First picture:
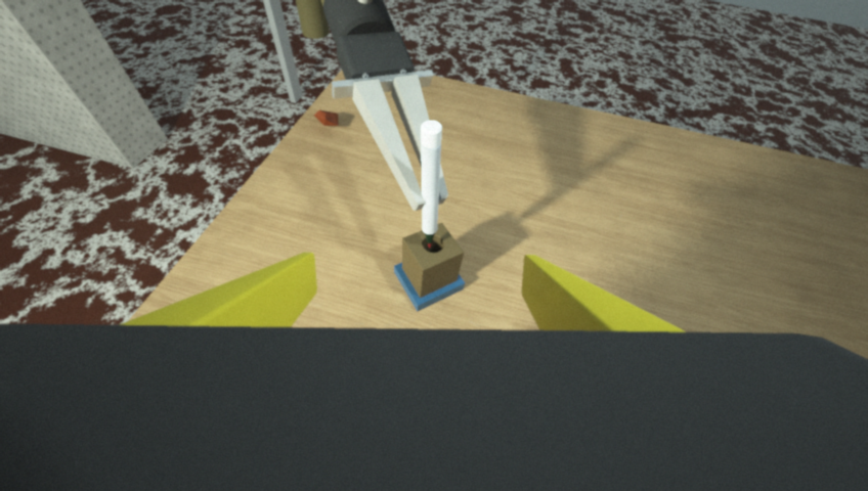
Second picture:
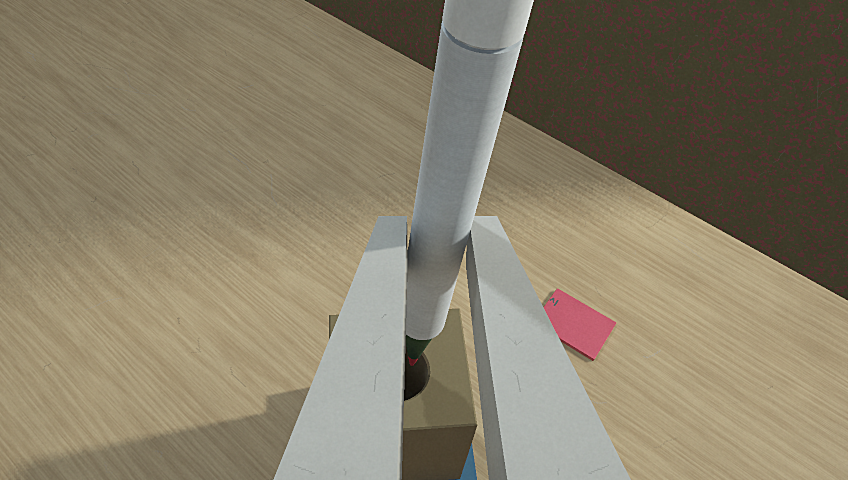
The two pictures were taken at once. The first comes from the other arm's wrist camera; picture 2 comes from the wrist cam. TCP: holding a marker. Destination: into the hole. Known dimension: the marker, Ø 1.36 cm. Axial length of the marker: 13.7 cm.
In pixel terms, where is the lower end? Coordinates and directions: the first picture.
(429, 246)
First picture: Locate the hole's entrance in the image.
(433, 243)
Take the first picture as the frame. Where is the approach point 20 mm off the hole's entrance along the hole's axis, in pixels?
(434, 230)
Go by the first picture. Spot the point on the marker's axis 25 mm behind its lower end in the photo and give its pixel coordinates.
(429, 231)
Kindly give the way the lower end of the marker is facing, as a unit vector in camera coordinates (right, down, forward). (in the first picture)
[-0.02, 0.57, 0.82]
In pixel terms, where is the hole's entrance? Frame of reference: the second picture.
(395, 370)
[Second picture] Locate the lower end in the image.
(411, 363)
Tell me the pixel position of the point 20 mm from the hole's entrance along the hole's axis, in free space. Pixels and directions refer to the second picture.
(396, 340)
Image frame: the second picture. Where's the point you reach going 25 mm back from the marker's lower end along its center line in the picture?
(419, 325)
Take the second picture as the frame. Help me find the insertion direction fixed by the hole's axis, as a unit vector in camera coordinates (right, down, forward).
[-0.05, 0.61, 0.79]
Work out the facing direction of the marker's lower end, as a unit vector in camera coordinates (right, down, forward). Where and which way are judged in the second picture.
[-0.10, 0.60, 0.79]
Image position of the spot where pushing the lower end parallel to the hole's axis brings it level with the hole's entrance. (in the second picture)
(411, 364)
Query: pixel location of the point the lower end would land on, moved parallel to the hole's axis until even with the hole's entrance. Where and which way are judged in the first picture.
(429, 246)
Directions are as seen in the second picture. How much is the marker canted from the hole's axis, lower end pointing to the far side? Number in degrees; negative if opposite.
0
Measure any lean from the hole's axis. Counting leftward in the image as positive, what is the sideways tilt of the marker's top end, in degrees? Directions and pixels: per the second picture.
-3°
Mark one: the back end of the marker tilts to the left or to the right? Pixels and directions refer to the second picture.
right
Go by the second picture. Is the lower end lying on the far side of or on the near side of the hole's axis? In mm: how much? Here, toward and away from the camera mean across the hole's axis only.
far side, 3 mm
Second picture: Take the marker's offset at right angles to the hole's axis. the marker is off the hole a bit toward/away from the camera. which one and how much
away, 3 mm
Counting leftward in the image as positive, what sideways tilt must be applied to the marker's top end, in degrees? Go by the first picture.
-3°
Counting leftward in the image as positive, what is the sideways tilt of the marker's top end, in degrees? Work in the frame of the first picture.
3°
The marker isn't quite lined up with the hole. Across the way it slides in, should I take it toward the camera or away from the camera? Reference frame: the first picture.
away
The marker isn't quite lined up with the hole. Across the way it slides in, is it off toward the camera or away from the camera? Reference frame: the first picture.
toward
